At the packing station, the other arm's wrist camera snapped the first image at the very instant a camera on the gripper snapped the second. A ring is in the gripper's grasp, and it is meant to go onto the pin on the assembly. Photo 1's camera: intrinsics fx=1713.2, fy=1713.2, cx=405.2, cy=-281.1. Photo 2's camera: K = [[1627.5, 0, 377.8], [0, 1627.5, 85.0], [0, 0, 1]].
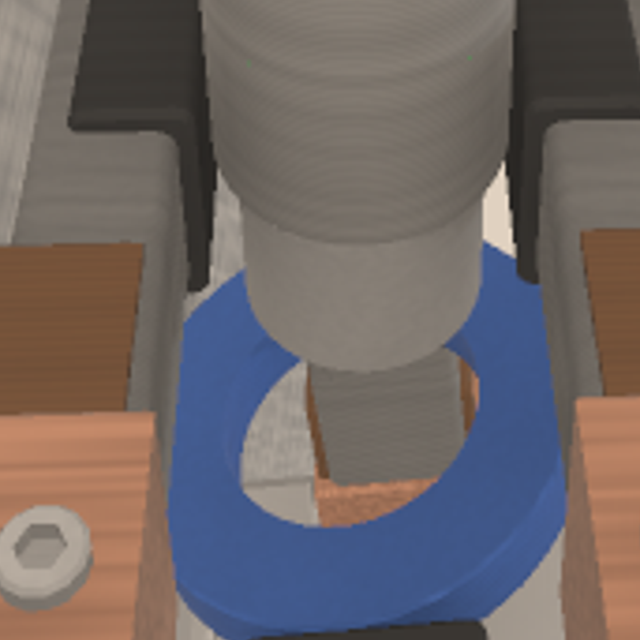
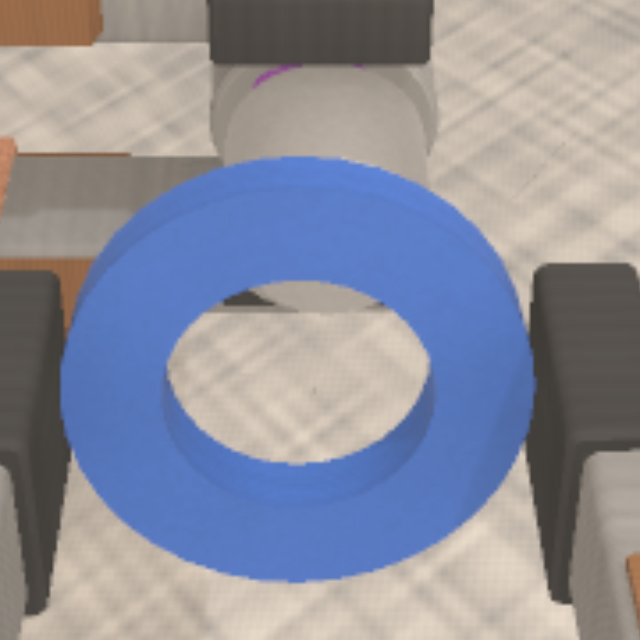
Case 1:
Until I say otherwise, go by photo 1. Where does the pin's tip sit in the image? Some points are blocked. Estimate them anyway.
[363, 288]
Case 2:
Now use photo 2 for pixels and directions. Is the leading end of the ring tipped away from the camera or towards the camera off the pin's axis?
Away
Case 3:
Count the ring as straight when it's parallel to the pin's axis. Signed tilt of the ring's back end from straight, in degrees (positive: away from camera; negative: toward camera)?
-13°
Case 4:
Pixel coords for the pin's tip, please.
[330, 255]
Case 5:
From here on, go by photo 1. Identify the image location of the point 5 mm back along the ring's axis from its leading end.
[364, 440]
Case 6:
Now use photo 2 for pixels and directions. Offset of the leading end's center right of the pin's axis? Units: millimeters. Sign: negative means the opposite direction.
-3
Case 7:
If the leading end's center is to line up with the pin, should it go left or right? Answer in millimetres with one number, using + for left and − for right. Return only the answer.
-3
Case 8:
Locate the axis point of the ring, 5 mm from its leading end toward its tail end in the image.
[299, 395]
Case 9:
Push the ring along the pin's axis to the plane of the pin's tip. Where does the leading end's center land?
[297, 267]
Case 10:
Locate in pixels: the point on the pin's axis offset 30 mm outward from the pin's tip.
[342, 565]
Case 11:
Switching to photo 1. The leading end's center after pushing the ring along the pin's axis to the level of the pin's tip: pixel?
[347, 318]
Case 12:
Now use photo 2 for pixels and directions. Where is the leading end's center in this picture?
[298, 357]
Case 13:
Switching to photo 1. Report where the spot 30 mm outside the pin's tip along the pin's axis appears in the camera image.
[368, 521]
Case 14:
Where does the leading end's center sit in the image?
[349, 401]
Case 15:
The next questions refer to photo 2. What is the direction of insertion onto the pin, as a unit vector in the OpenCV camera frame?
[-0.05, -0.61, 0.79]
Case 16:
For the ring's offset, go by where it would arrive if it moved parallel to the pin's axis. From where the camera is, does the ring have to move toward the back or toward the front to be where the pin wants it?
front
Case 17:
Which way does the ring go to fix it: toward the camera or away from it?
Toward the camera, 1 mm.
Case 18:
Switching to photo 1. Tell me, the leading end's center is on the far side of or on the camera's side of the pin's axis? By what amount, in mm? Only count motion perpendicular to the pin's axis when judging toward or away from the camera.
Camera's side, 3 mm
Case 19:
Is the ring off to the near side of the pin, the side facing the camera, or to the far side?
near
